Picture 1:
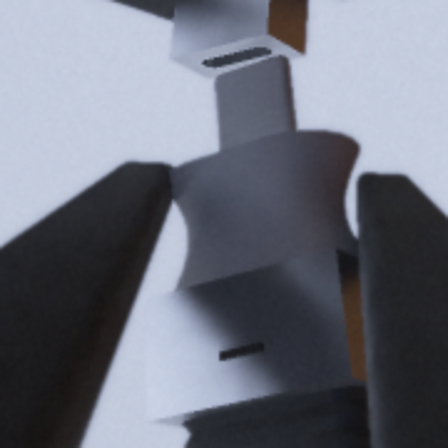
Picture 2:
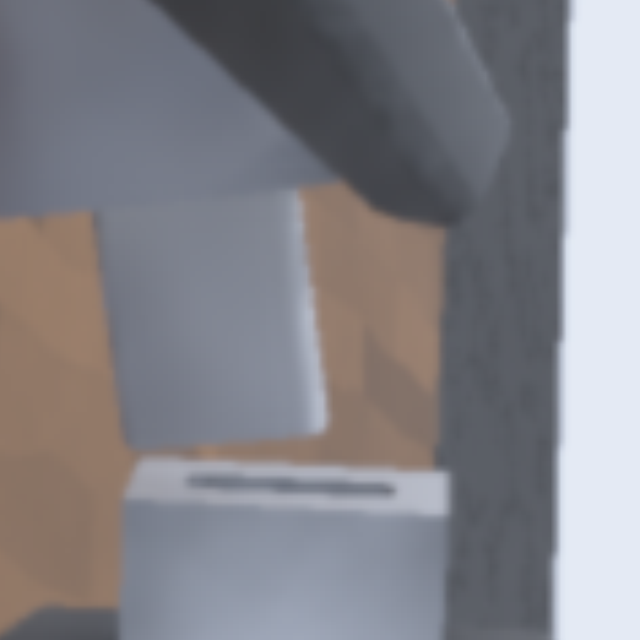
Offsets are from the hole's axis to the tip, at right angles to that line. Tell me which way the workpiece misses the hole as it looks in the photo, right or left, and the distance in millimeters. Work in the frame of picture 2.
Left, 3.0 millimeters
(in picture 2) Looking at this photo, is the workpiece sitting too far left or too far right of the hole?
It's sitting too far left.
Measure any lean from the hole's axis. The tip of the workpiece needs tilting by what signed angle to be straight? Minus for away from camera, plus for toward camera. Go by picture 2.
-3°
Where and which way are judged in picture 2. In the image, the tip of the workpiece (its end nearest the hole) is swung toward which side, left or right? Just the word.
right
